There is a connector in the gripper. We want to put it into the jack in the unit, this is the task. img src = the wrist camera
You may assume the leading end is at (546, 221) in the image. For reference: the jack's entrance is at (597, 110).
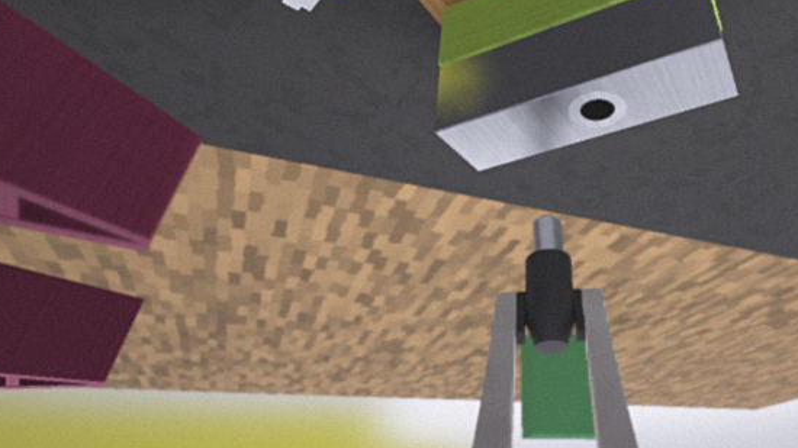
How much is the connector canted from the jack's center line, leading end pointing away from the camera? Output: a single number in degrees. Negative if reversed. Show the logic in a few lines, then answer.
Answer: Leading end at (546, 221)
30 mm back along its center line: (550, 311)
If it were straight, that would be at (549, 316)
The difference has a component of 4.4 px towards the camera
At about 1.16 px/mm, that's 4.4 / 1.16 = 3.8 mm
Its back end leans asin(3.8 / 30) = 7° that way, so its leading end points away from the camera
Answer: 7
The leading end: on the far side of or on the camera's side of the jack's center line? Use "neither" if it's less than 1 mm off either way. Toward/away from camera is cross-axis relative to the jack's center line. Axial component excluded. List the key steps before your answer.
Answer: Leading end at (546, 221), jack at (597, 110)
Gap along the axis ≈ 11.6 mm
Pushed straight in, it lands at (545, 188)
Its miss has a component of 74.6 px away from the camera
Scale that way ≈ 1.93 px/mm
Offset = 74.6 / 1.93 = 38.7 mm
Answer: far side
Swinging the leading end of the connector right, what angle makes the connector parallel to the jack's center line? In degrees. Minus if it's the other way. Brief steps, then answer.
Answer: Leading end at (546, 221)
30 mm back along its center line: (550, 311)
If it were straight, that would be at (549, 316)
The difference has a component of 1.1 px right
At about 3.62 px/mm, that's 1.1 / 3.62 = 0.3 mm
Its back end leans asin(0.3 / 30) = 1° that way, so its leading end points left
Answer: 1
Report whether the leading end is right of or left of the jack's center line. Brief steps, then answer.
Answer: Leading end at (546, 221), jack at (597, 110)
Gap along the axis ≈ 11.6 mm
Pushed straight in, it lands at (545, 188)
Its miss has a component of 55.5 px left
Scale that way ≈ 3.46 px/mm
Offset = 55.5 / 3.46 = 16.0 mm
Answer: left
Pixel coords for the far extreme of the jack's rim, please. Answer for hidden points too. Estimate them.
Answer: (597, 120)
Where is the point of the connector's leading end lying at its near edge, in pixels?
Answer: (546, 215)
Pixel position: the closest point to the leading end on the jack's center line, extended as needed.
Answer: (600, 146)
